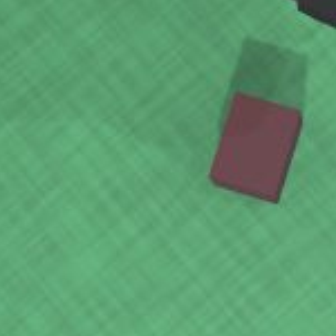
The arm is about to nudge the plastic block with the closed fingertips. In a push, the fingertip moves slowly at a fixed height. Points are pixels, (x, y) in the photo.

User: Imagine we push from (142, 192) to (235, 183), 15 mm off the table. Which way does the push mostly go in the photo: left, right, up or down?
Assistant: right

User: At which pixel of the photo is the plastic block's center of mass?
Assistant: (257, 149)

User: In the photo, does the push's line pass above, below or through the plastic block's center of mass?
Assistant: Below it

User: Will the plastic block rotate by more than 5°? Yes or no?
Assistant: Yes
